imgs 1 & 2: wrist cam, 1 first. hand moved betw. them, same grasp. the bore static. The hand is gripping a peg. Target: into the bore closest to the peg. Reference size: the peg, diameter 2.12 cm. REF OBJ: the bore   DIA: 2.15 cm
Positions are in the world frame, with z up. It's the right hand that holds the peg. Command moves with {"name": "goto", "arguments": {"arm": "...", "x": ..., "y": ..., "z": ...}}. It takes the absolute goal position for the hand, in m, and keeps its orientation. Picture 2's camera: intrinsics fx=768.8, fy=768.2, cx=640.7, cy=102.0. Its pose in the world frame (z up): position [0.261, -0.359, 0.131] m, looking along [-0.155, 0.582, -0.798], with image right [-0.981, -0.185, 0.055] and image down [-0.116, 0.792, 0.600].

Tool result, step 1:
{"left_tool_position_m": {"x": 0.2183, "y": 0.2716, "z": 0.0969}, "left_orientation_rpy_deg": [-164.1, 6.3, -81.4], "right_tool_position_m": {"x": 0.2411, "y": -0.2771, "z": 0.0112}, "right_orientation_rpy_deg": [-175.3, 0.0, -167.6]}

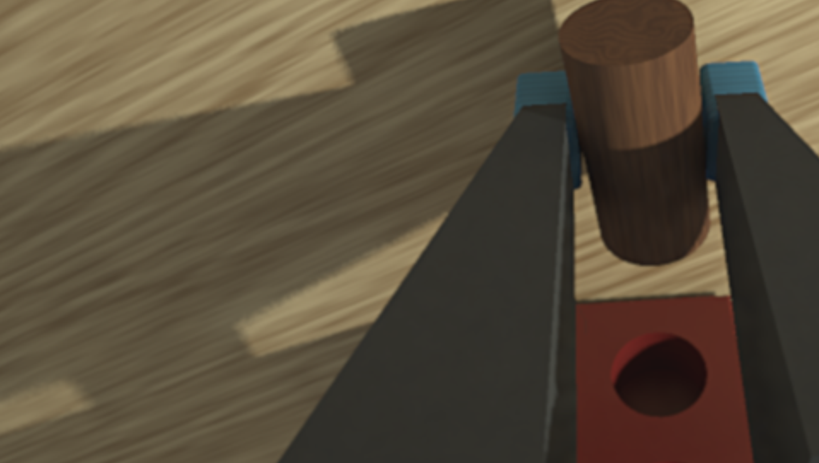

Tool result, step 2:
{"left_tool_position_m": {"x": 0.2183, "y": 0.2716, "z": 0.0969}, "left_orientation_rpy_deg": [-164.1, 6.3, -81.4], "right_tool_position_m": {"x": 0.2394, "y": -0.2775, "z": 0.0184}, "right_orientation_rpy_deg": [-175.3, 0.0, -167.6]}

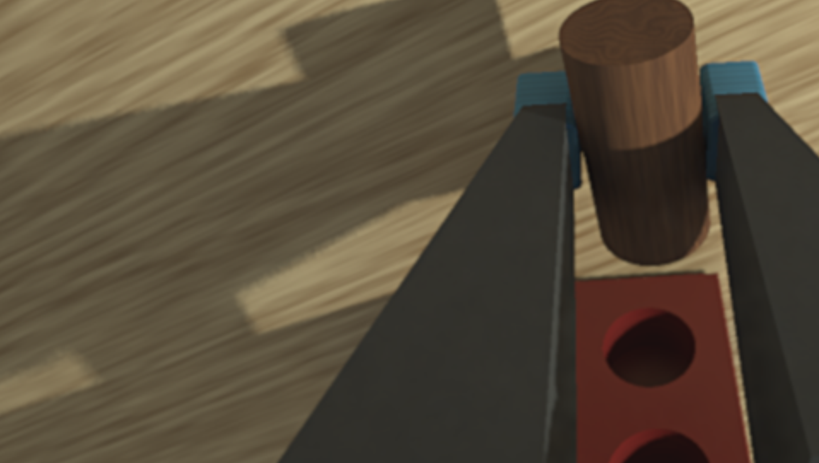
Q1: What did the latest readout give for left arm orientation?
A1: [-164.1, 6.3, -81.4]
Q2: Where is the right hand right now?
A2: {"x": 0.2394, "y": -0.2775, "z": 0.0184}
